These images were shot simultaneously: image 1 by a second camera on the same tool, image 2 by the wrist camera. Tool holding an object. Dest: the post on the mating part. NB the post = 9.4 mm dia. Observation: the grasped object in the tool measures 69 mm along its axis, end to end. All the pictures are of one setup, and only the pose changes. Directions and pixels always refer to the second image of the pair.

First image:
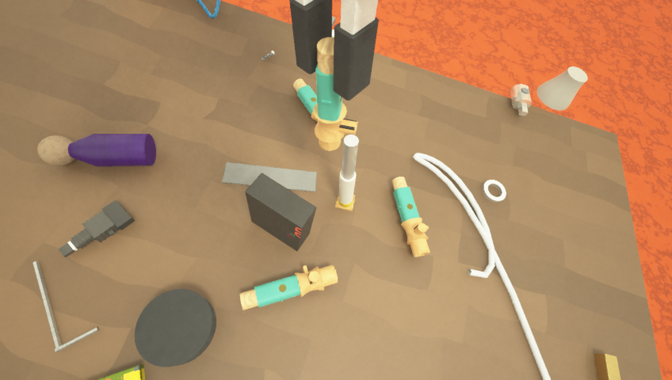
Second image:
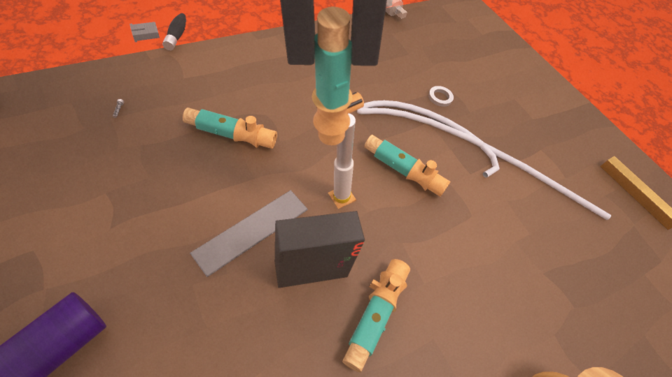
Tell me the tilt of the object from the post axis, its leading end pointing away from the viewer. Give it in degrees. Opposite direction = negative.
0

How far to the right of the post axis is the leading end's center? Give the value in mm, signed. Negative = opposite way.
-7

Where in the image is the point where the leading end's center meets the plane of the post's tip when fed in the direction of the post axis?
(331, 137)

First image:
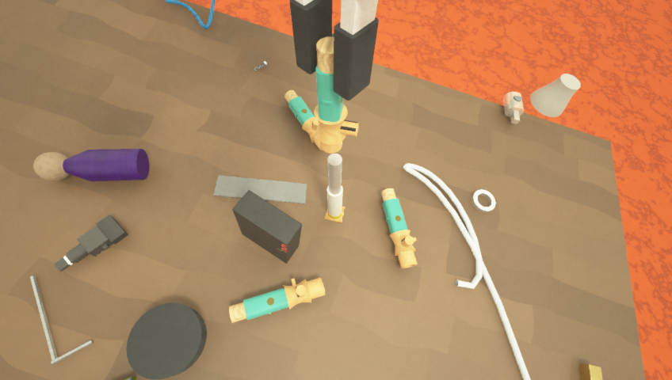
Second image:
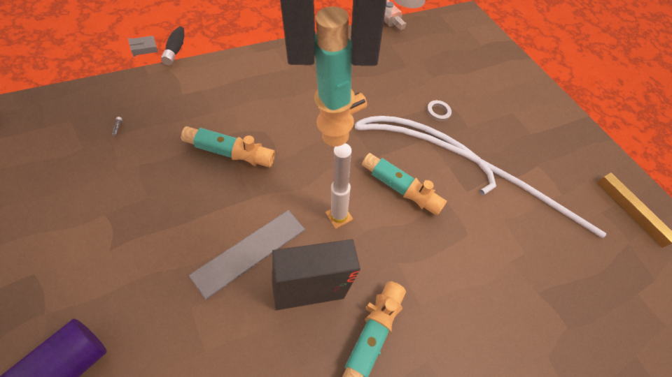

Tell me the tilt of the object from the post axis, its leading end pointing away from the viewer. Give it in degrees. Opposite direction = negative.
-2

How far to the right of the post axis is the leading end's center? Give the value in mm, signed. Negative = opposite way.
-4

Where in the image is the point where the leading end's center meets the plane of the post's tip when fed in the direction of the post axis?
(335, 148)

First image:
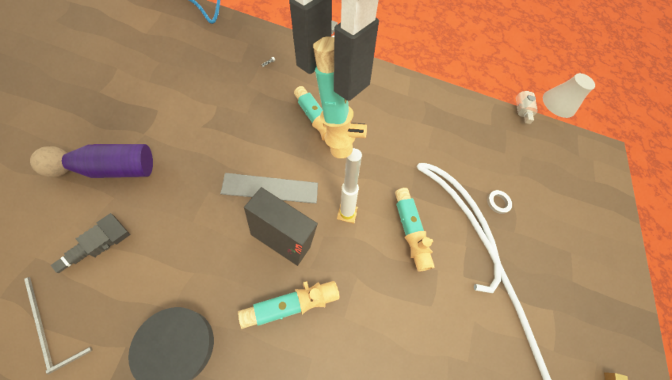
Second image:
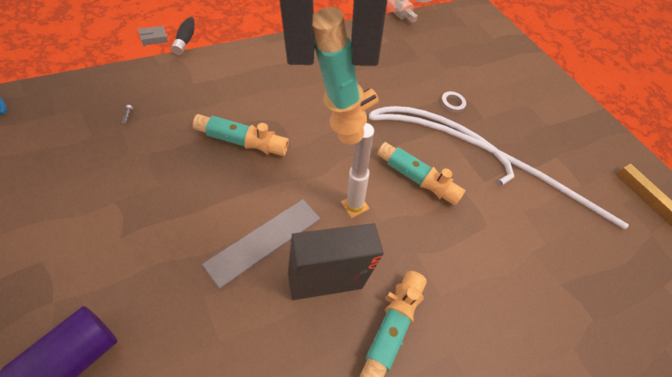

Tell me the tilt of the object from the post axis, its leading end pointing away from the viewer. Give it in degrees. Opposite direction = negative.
1

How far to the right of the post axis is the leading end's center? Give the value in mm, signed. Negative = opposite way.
-7

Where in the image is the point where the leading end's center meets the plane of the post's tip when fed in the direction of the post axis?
(351, 135)

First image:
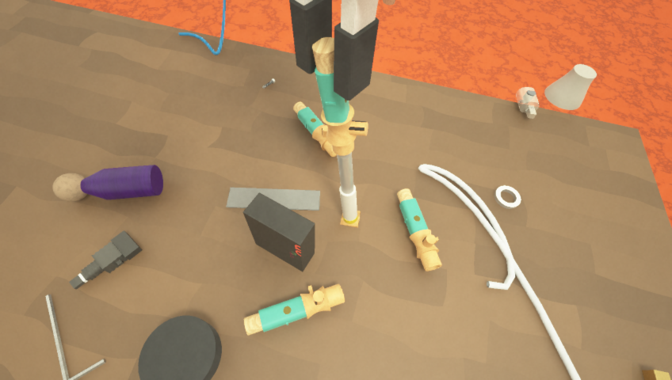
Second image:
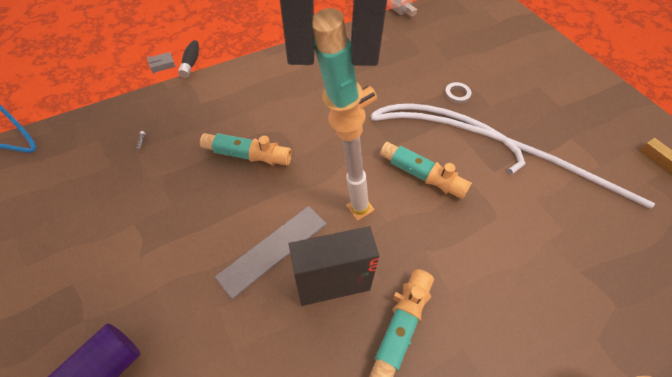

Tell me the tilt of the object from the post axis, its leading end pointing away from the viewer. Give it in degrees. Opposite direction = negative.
2

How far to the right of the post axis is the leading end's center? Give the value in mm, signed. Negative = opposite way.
0

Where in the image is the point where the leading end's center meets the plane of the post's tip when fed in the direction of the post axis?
(350, 136)

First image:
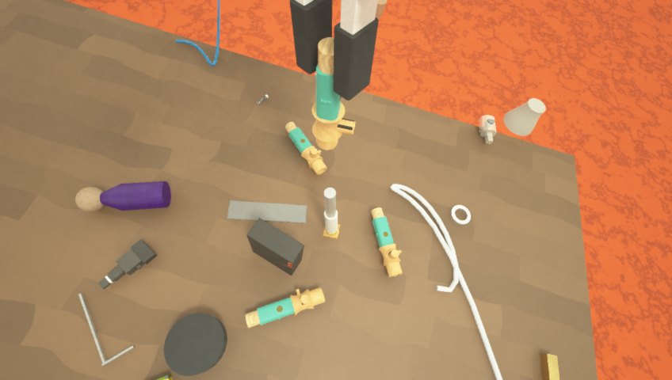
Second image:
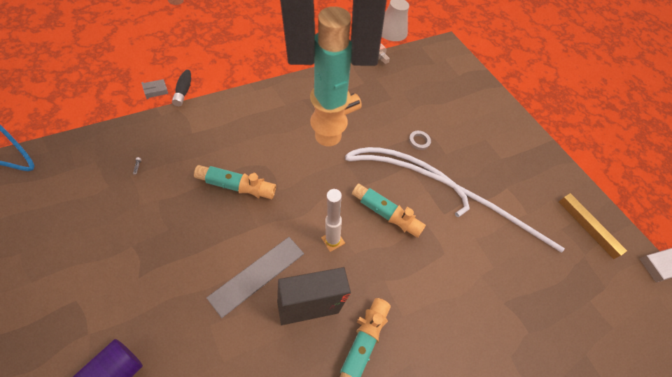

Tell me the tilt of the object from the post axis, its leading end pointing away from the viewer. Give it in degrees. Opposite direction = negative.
-2

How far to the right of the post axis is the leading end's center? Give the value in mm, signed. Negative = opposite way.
-4

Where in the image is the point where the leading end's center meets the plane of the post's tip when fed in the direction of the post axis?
(328, 191)

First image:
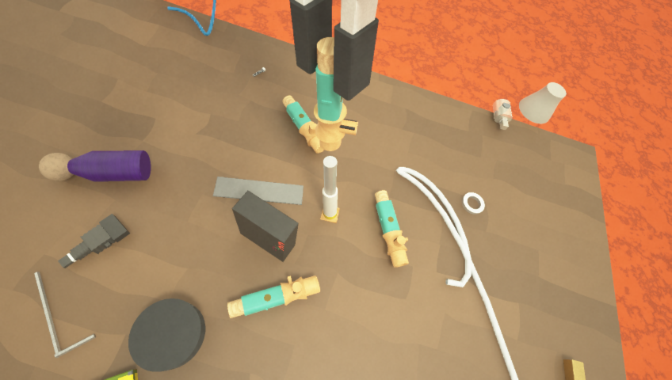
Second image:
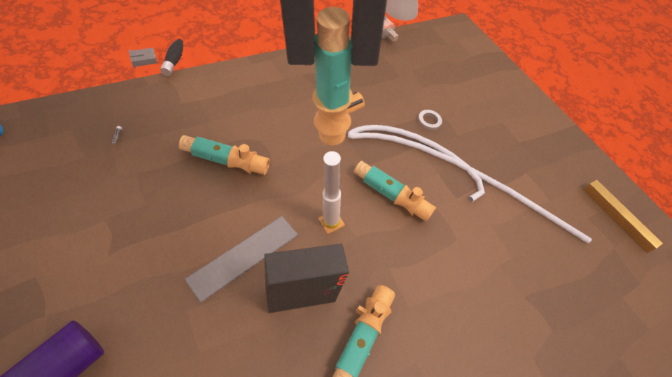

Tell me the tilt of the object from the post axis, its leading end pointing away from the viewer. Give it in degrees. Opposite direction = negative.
0

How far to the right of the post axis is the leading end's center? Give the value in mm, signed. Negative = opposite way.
0

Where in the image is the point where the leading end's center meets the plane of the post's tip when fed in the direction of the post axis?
(332, 158)
